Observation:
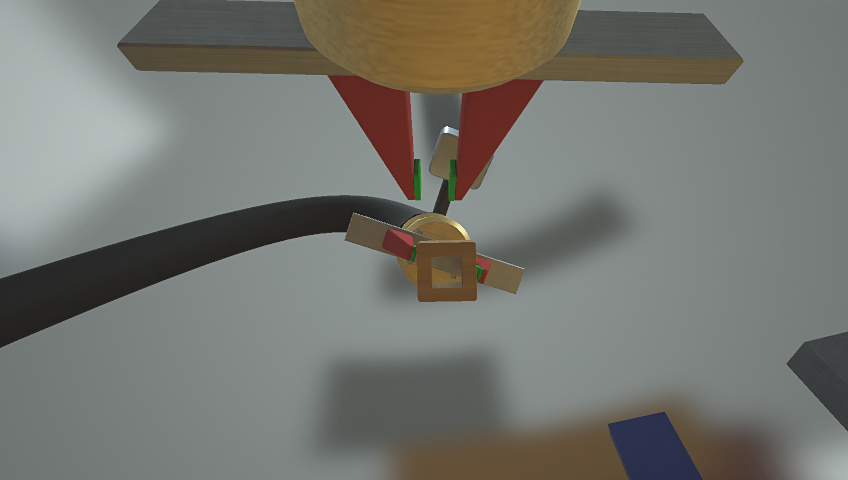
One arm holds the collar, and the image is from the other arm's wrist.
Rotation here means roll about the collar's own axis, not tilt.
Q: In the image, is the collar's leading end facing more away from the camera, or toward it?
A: Toward

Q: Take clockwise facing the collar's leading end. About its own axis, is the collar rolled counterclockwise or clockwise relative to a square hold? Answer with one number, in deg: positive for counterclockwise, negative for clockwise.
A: 20

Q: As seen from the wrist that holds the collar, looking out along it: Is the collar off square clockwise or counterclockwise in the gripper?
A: Clockwise

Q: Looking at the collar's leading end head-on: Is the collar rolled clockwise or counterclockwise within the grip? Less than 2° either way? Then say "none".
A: Counterclockwise

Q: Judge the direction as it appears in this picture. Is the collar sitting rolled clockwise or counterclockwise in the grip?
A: Counterclockwise
